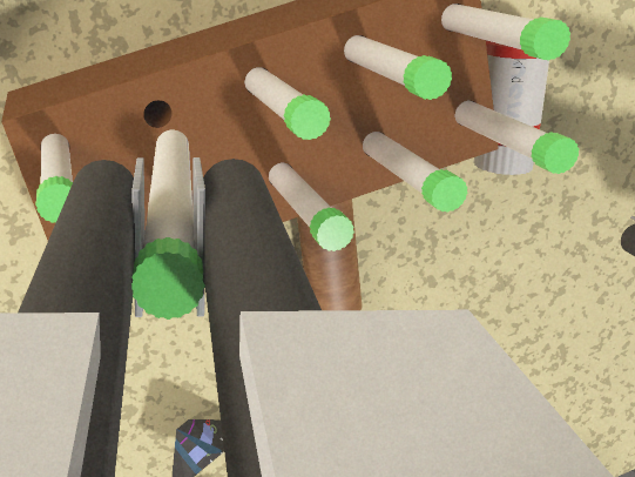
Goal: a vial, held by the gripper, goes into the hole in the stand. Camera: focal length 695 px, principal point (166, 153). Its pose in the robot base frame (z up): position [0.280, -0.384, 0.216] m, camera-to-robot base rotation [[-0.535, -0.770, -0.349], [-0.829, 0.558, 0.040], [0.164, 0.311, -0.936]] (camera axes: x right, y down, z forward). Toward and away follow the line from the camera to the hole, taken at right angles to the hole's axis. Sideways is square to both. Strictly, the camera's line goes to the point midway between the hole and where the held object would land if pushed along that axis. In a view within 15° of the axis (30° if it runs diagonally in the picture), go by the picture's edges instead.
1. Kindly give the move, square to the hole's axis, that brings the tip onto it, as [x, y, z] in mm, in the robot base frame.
[-3.4, -0.6, 0.0]
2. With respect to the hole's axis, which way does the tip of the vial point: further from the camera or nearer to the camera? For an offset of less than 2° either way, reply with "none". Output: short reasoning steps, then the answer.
Tip at (172, 145)
50 mm back along its center line: (170, 203)
If it were straight, that would be at (213, 216)
The difference has a component of 30.4 px nearer to the camera
At about 4.34 px/mm, that's 30.4 / 4.34 = 7.0 mm
Its rear end leans asin(7.0 / 50) = 8° that way, so its tip points further from the camera
Answer: further
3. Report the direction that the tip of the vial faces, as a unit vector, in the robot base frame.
[-0.15, -0.12, -0.98]
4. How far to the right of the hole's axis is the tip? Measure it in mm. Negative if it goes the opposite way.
-0.9
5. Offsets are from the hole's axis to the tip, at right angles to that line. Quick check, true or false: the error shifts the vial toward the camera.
True
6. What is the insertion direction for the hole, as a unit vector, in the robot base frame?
[0.00, 0.00, -1.00]
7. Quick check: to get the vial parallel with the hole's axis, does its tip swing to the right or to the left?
left
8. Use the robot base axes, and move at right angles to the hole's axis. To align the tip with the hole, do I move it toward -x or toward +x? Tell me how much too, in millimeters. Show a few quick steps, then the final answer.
Move to the right ≈ 0.9 mm, along [-0.07, -1.00, 0.00]
Move further from the camera ≈ 3.3 mm, along [-1.00, 0.07, 0.00]
x: 0.9 × -0.07 + 3.3 × -1.0 = -3.4 mm
Answer: 3.4 mm -x
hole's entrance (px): (157, 114)
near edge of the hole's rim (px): (150, 102)
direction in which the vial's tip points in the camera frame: [0.02, -0.26, 0.97]
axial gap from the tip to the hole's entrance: 42.2 mm
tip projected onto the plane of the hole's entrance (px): (150, 107)
